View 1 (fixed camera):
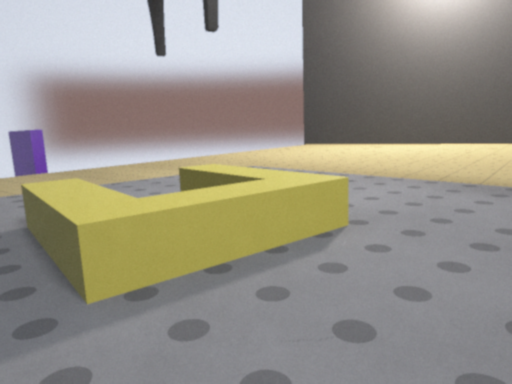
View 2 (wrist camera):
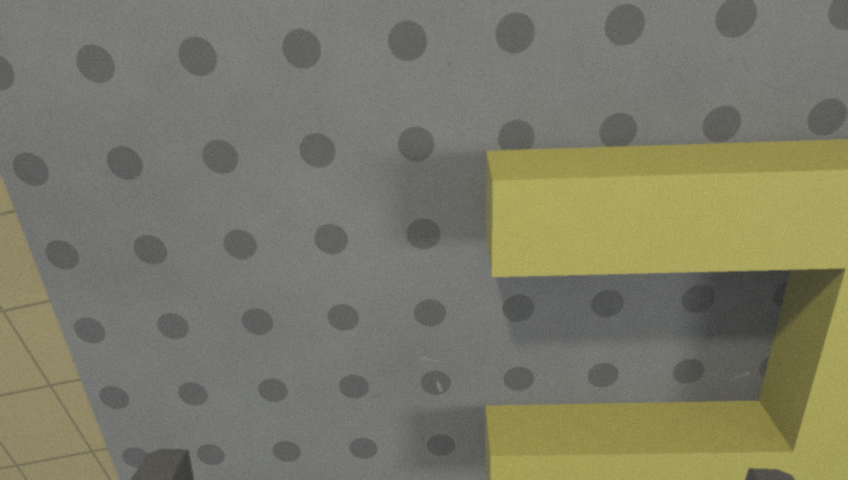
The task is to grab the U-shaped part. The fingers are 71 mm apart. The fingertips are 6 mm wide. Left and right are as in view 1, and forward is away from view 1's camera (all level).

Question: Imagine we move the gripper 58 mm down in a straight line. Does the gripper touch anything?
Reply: No.
